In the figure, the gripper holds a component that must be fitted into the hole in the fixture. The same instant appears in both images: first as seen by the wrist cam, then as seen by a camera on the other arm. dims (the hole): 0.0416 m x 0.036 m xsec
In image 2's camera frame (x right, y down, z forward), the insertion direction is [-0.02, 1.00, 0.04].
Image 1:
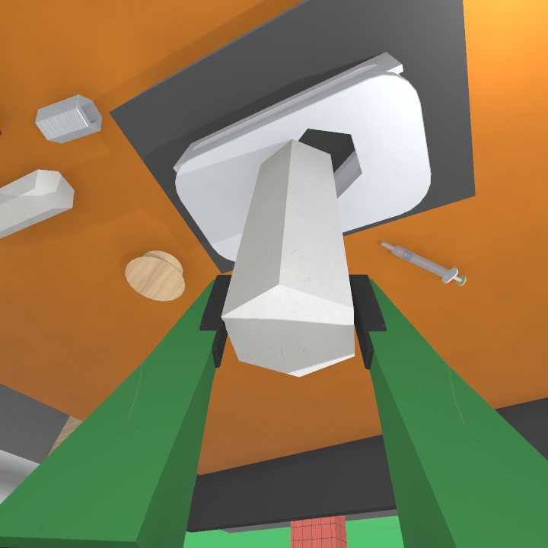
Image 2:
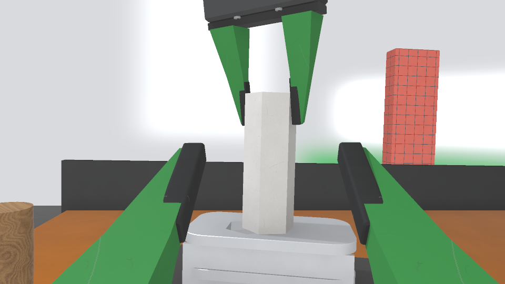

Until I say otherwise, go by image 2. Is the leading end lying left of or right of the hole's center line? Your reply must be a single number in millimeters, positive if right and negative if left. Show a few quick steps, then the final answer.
Leading end at (267, 227), hole at (250, 226)
Gap along the axis ≈ 0.2 mm
Pushed straight in, it lands at (267, 227)
Its miss has a component of 17.1 px right
Scale that way ≈ 1.27 px/mm
Offset = 17.1 / 1.27 = 13.5 mm
Answer: +13.5

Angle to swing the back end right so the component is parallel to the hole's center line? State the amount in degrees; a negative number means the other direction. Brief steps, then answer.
Leading end at (267, 227)
50 mm back along its center line: (269, 163)
If it were straight, that would be at (269, 163)
The difference has a component of 0.0 px left
At about 1.28 px/mm, that's 0.0 / 1.28 = 0.0 mm
Its back end leans asin(0.0 / 50) = 0° that way
Answer: 0

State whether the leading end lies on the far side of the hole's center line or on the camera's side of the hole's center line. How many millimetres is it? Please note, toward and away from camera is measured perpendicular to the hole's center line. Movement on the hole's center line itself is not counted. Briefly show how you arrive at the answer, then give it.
Image 2: leading end at (267, 227), hole at (250, 226)
Image 1: leading end at (297, 178), hole at (321, 167)
Let g be the gap along the axis, d the offset away from image 2's camera, and s the offset to the right in image 2
s ≈ 13.5 mm
In image 2 it looks -0.2 mm out along the axis: 0.96 g + 0.28 d - 0.01 s = -0.2
In image 1 it looks 3.5 mm out along the axis: 0.39 g + 0.86 d + 0.32 s = 3.5
Solving: g = 0.2 mm, d = -1.1 mm
Answer: camera's side, 1.1 mm

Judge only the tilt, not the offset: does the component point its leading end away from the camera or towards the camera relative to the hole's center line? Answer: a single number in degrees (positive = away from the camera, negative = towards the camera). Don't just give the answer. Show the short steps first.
If it were straight, the component would be seen about 74° from end-on
It's seen about 74° from end-on
Its back end leans 74 - 74 = 0°
Answer: 0

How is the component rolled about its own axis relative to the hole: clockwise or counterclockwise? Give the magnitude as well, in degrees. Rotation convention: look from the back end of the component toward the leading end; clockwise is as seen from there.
clockwise, 14°

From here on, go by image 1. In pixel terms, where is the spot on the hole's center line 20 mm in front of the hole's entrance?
(323, 185)

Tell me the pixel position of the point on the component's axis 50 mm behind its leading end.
(295, 231)

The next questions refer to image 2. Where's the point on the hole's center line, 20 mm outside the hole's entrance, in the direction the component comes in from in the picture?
(251, 201)

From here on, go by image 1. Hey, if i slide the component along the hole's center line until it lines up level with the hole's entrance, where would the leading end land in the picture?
(297, 178)

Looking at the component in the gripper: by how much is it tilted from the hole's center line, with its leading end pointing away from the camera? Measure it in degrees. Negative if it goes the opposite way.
0
